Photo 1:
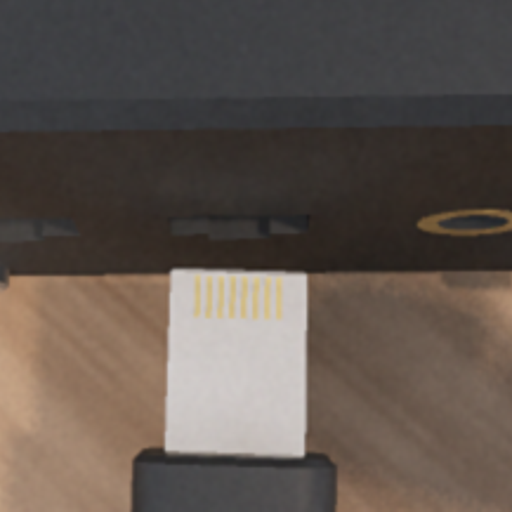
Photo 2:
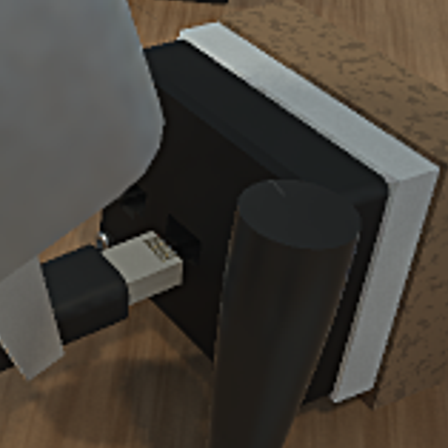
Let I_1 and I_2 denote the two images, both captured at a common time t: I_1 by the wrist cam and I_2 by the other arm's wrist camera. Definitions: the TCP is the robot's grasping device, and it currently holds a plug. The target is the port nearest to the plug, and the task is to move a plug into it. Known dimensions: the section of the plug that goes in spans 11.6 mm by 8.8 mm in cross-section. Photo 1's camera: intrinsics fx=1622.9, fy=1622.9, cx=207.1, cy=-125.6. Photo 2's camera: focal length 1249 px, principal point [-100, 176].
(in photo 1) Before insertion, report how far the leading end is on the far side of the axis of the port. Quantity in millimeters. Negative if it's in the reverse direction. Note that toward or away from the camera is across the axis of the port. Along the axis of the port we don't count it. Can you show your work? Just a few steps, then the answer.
Photo 1: leading end at [238, 272], port at [238, 225]
Photo 2: leading end at [167, 256], port at [182, 240]
Let g be the gap along the axis, d the offset away from photo 1's camera, and s the offset to the right in photo 1
s ≈ -0.1 mm
In photo 1 it looks 4.0 mm out along the axis: 0.98 g + 0.21 d = 4.0
In photo 2 it looks 2.4 mm across the axis (down is positive): 0.71 d + 0.7 s = 2.4
Solving: g = 3.3 mm, d = 3.5 mm
=> 3.5

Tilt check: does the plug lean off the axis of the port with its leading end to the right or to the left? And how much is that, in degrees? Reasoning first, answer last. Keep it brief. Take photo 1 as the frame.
Leading end at [238, 272]
10 mm back along its center line: [235, 391]
If it were straight, that would be at [240, 391]
The difference has a component of 4.3 px to the left
At about 11.71 px/mm, that's 4.3 / 11.71 = 0.4 mm
Its tail end leans asin(0.4 / 10) = 2° that way, so its leading end points to the right
=> Right, 2°

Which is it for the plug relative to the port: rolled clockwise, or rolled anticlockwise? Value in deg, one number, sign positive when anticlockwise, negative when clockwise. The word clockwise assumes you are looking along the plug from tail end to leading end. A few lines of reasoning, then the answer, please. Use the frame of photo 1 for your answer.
Across its leading end, its midline runs from [172, 270] to [304, 273]
Matched to the port, that would run from [172, 270] to [305, 273]
So it's rolled about 1° clockwise
=> -1

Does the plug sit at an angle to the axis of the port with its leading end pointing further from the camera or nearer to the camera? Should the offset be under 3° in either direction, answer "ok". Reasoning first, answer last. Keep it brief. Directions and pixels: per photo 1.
Leading end at [238, 272]
10 mm back along its center line: [235, 391]
If it were straight, that would be at [240, 391]
The difference has a component of 2.1 px further from the camera
At about 1.44 px/mm, that's 2.1 / 1.44 = 1.5 mm
Its tail end leans asin(1.5 / 10) = 9° that way, so its leading end points nearer to the camera
=> Nearer
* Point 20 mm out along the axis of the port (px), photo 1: [242, 470]
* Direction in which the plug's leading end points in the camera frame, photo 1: [0.03, -0.96, 0.27]
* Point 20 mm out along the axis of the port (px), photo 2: [106, 263]
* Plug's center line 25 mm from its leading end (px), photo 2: [69, 297]
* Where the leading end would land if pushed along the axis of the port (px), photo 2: [180, 252]
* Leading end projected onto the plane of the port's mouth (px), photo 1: [238, 233]

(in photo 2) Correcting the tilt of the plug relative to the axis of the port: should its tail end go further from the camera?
No

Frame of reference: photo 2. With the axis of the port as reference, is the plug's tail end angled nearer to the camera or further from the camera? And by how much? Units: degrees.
Further, 7°
